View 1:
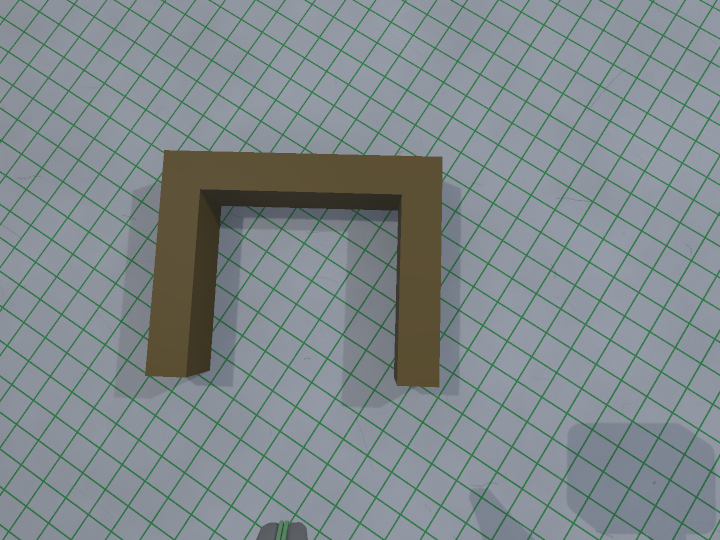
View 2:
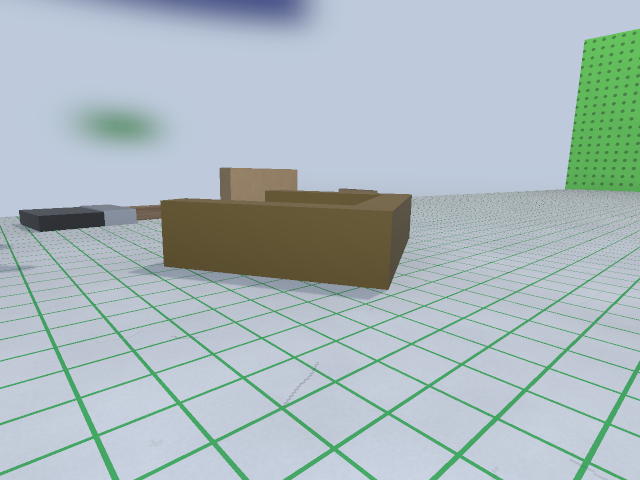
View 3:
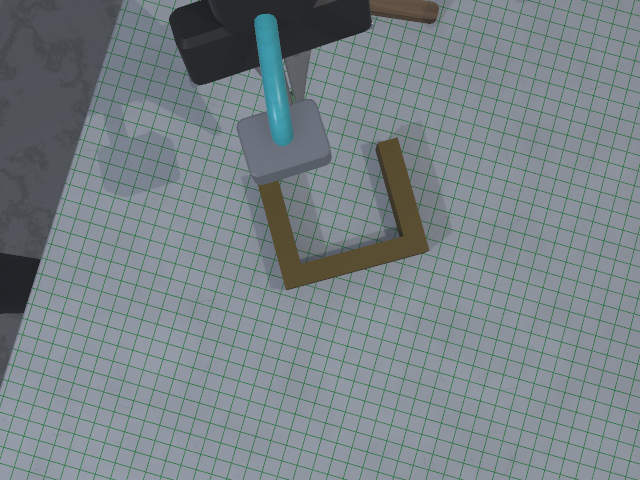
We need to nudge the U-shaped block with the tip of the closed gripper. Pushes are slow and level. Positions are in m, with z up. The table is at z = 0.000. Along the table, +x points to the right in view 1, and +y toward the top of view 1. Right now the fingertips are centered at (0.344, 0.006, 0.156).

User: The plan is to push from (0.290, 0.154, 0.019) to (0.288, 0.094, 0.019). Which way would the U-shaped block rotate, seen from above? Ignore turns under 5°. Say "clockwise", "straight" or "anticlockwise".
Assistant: anticlockwise
